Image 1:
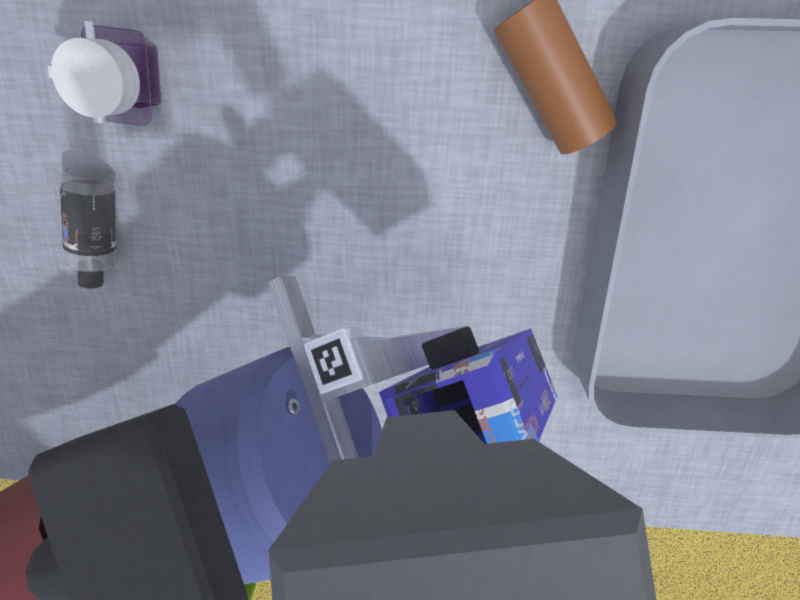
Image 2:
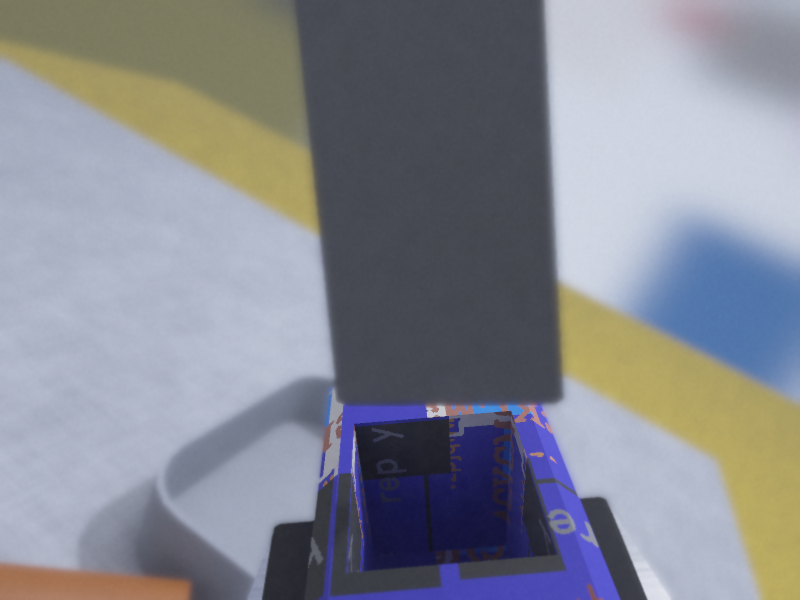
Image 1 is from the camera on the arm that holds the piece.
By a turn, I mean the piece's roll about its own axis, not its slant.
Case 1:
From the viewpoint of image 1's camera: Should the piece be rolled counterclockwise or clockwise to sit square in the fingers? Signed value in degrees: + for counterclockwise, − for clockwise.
-2

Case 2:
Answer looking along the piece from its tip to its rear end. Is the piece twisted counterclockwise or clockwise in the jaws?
clockwise

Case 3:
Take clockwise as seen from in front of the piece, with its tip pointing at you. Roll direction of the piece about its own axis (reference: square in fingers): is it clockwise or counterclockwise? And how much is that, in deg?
2 degrees clockwise

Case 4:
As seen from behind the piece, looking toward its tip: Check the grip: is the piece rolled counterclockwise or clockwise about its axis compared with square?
counterclockwise
